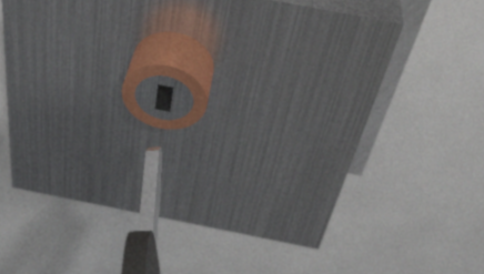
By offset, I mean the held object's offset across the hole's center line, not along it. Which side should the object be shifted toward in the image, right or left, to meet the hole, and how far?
Left, 1 mm

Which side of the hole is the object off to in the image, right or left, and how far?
Right, 1 mm

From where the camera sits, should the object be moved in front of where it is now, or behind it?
in front

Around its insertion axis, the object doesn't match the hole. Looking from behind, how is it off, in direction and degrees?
Counter-clockwise by 11°

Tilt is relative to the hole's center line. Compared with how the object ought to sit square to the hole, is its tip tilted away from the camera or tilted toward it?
Away from the camera

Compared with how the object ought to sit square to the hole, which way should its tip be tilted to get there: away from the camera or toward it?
Toward it

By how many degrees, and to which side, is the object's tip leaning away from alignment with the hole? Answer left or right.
7 degrees, left
